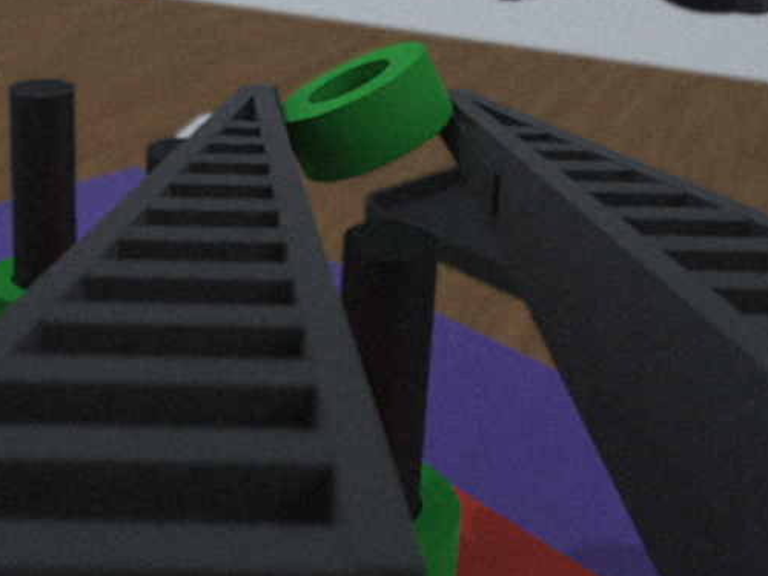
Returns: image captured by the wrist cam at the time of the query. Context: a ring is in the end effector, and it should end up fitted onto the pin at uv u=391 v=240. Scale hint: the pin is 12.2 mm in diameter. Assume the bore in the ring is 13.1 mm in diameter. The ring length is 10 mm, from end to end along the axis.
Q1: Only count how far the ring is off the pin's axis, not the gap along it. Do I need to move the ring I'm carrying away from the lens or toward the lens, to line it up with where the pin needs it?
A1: I need to move it toward the lens.
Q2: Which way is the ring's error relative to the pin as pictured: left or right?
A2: Left
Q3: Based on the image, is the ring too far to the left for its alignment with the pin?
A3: Yes
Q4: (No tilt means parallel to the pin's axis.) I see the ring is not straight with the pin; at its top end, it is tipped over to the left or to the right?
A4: It is tipped to the left.
